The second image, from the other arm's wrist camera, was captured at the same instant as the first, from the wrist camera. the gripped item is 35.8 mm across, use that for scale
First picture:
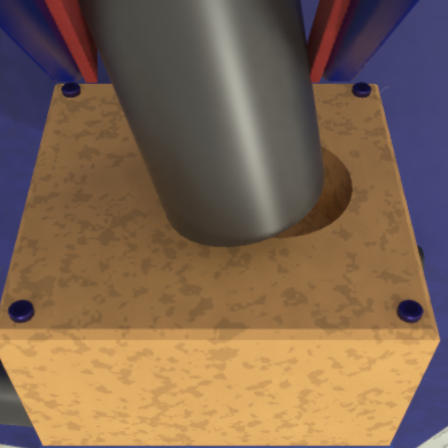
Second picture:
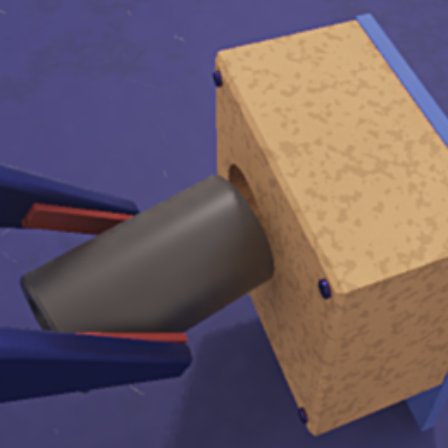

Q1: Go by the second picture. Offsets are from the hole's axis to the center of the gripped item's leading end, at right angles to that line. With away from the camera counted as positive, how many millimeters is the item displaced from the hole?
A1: -11 mm
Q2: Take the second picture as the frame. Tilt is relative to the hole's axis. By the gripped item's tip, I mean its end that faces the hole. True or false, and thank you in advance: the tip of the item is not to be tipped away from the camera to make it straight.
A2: True
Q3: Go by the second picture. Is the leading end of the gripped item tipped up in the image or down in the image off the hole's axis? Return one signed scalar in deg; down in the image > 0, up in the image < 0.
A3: -12
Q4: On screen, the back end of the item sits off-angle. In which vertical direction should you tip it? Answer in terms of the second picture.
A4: Up
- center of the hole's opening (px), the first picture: (274, 182)
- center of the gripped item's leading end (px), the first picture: (242, 187)
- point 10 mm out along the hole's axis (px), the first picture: (277, 146)
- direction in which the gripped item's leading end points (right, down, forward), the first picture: [0.24, 0.58, 0.78]
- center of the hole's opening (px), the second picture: (247, 218)
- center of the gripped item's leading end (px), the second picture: (239, 227)
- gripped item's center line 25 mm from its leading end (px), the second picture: (166, 269)
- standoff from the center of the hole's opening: 6 mm
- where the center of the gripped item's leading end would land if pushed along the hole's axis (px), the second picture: (257, 222)
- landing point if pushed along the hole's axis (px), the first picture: (241, 206)
